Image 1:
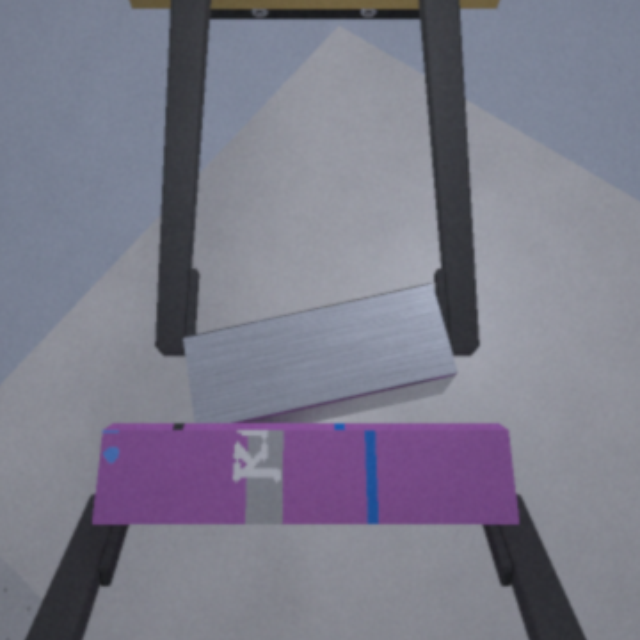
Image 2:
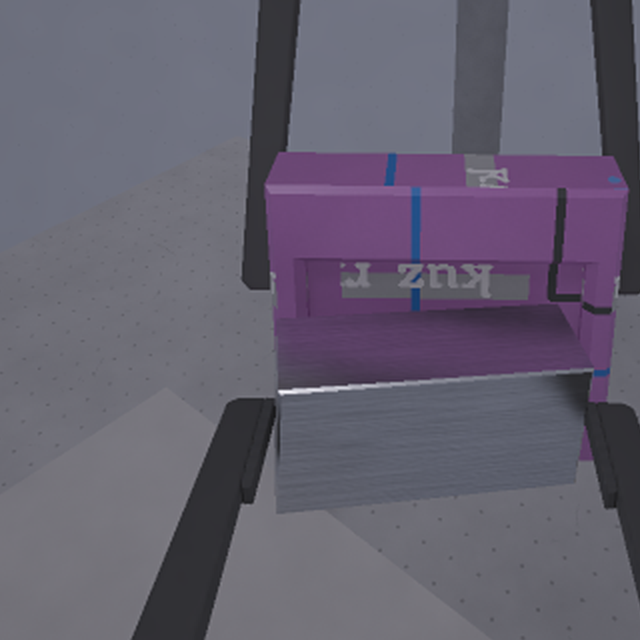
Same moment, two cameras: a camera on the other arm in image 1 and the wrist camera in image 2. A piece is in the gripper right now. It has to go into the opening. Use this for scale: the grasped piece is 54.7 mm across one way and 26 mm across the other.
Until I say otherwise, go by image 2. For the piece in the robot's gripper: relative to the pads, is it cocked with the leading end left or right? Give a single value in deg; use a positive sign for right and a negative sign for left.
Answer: -12
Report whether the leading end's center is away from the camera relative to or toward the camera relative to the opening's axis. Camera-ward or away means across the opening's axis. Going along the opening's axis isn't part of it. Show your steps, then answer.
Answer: Image 2: leading end at (416, 365), opening at (444, 326)
Image 1: leading end at (330, 411), opening at (305, 441)
Let g be the gap along the axis, d the offset away from image 2's camera, and s the offset to the right in image 2
s ≈ -5.4 mm
In image 2 it looks 7.3 mm out along the axis: 0.6 g + 0.8 d + 0.02 s = 7.3
In image 1 it looks 6.1 mm out along the axis: 1.0 g - 0.1 d = 6.1
Solving: g = 6.5 mm, d = 4.4 mm
So: away
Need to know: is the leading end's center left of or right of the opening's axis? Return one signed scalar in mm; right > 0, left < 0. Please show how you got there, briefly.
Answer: Leading end at (416, 365), opening at (444, 326)
Gap along the axis ≈ 6.6 mm
Pushed straight in, it lands at (417, 344)
Its miss has a component of 26.8 px left
Scale that way ≈ 4.93 px/mm
Offset = 26.8 / 4.93 = 5.4 mm
So: -5.4
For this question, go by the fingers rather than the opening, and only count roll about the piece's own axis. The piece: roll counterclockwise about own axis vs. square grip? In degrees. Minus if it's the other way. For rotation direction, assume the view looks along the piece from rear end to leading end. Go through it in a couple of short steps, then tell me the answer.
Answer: Across its leading end, its midline runs from (277, 375) to (546, 356)
Square in the fingers, that would run from (277, 383) to (547, 349)
So it's rolled about 4° clockwise
So: -4
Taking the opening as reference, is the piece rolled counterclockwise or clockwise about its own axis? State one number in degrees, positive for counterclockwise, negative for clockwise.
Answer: -4
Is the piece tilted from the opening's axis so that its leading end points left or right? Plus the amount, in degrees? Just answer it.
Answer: left, 12°
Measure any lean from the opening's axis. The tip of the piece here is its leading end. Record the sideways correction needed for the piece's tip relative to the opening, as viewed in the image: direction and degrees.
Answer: Right, 12°
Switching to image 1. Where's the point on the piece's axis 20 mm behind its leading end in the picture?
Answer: (311, 324)
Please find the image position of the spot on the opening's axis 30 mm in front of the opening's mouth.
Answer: (305, 302)
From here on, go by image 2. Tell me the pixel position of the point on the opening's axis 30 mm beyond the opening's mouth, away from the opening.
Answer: (446, 438)
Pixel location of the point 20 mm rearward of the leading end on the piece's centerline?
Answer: (437, 441)
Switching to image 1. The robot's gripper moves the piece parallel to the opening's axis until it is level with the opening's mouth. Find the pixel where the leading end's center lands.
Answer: (330, 443)
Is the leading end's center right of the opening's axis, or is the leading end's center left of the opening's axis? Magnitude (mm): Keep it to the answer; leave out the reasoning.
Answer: right, 5.4 mm
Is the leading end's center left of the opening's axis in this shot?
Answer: no
